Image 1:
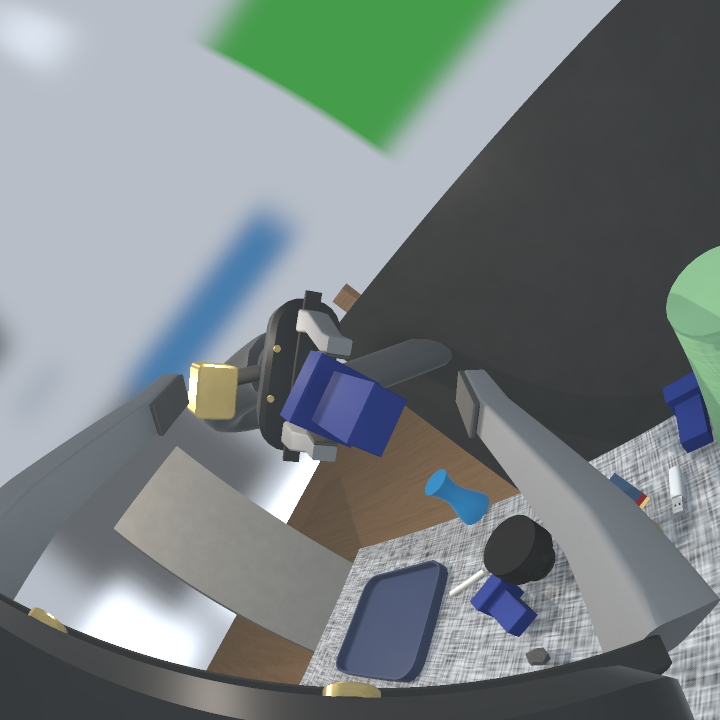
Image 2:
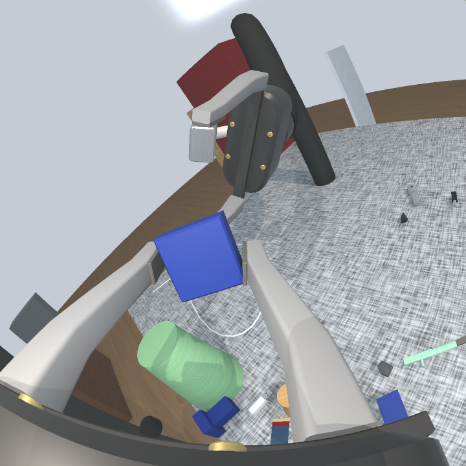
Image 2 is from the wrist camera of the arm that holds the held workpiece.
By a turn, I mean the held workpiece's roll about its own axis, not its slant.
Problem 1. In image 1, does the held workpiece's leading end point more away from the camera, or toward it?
Toward

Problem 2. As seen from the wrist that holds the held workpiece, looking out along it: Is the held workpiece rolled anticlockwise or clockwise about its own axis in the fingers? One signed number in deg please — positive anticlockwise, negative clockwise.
19

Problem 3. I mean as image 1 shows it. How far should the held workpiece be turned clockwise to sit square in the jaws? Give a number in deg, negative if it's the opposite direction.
-19

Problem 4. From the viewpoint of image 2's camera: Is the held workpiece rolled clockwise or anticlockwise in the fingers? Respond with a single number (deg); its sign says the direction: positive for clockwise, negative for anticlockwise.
-19

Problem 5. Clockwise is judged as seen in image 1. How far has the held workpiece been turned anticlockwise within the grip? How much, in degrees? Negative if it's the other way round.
-19
